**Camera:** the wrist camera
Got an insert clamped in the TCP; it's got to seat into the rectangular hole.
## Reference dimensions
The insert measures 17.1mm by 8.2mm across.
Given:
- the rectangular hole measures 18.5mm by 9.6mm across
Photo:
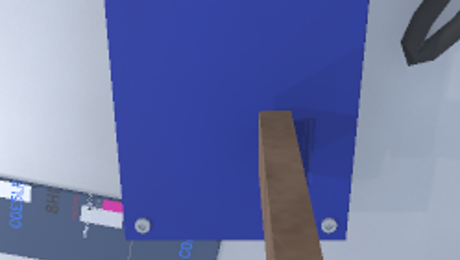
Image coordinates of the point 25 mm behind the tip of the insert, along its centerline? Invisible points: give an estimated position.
[280, 182]
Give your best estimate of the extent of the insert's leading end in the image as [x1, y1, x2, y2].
[258, 110, 290, 171]
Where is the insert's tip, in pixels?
[274, 141]
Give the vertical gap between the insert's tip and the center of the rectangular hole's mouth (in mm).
4
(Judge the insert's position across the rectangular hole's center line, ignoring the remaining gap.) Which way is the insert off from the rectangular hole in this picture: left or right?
left
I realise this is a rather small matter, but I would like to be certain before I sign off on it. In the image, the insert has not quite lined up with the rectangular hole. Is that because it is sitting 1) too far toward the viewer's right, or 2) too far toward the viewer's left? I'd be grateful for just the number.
2
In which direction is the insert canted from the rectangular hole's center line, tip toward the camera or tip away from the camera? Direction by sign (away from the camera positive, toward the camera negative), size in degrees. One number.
0
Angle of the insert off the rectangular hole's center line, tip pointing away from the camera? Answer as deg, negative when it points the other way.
0
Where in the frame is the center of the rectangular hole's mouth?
[292, 154]
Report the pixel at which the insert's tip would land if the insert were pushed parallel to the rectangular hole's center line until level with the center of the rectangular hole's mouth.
[273, 136]
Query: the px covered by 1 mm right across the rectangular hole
3.7
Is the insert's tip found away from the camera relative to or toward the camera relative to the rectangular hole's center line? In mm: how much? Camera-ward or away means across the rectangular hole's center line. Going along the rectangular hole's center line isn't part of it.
6 mm toward
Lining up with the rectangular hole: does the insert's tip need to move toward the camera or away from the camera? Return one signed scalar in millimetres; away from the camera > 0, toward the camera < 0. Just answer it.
6
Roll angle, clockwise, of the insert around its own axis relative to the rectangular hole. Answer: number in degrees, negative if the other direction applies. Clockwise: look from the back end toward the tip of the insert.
-1
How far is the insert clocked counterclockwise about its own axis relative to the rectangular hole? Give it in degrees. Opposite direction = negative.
1
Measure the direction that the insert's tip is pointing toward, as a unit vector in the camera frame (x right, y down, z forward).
[0.01, -0.52, 0.85]
